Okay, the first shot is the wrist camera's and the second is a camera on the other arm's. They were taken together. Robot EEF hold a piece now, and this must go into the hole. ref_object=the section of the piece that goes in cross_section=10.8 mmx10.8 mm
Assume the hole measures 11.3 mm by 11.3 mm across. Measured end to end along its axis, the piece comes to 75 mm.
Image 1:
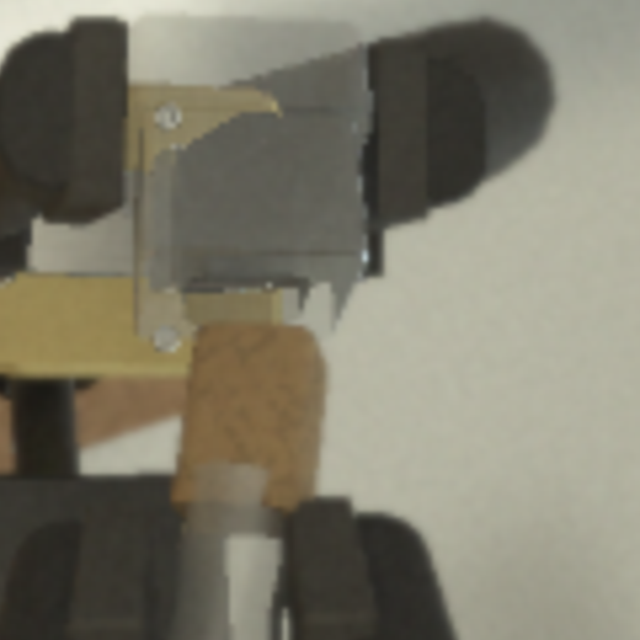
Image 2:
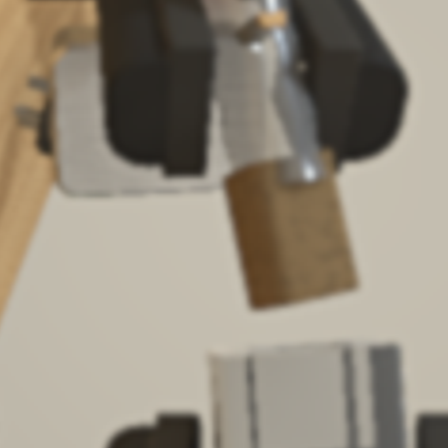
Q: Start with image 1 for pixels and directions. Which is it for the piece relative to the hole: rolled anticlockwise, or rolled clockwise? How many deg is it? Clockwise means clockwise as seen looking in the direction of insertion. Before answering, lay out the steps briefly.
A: Across its tip, its midline runs from [208, 345] to [320, 347]
Matched to the hole, that would run from [207, 338] to [320, 355]
So it's rolled about 19° anticlockwise
=> anticlockwise, 19 deg

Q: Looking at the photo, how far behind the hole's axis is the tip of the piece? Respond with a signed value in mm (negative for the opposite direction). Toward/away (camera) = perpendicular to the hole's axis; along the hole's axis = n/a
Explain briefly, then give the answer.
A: Image 1: tip at [264, 346], hole at [244, 301]
Image 2: tip at [304, 301], hole at [297, 346]
Let g be the gap along the axis, d the offset away from image 1's camera, and s the offset to the right in image 1
s ≈ 1.6 mm
In image 1 it looks 4.1 mm out along the axis: 0.91 g + 0.4 d = 4.1
In image 2 it looks 5.2 mm out along the axis: 1.0 g - 0.04 d + 0.01 s = 5.2
Solving: g = 5.1 mm, d = -1.4 mm
=> -1.4

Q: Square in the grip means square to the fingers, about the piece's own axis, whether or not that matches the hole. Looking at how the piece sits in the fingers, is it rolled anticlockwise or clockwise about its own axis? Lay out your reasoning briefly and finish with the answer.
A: Across its tip, its midline runs from [208, 345] to [320, 347]
Square in the fingers, that would run from [207, 340] to [321, 353]
So it's rolled about 13° anticlockwise
=> anticlockwise

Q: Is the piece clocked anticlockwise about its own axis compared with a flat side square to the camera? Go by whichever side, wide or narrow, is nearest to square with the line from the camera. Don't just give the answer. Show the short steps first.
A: Across its tip, its midline runs from [208, 345] to [320, 347]
Square to the camera, that would run from [207, 339] to [321, 353]
So it's rolled about 15° anticlockwise
=> yes

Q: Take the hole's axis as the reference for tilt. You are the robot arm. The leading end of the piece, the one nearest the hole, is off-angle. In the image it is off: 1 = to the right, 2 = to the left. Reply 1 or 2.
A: 1

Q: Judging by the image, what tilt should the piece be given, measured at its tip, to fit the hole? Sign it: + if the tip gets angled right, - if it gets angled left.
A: -9°

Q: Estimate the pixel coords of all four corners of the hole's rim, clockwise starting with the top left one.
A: [188, 274], [315, 276], [296, 325], [179, 324]

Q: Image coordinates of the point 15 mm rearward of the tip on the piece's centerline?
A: [243, 507]

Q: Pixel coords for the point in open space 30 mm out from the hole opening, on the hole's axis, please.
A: [257, 625]

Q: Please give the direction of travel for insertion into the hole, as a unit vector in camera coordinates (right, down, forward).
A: [-0.03, -0.86, 0.50]

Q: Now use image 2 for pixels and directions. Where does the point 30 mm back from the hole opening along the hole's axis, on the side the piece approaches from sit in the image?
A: [281, 87]

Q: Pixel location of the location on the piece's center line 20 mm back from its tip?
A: [268, 132]

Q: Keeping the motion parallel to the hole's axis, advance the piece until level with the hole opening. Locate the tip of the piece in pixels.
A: [307, 345]

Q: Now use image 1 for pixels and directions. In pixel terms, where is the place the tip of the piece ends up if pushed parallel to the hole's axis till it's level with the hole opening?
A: [261, 294]
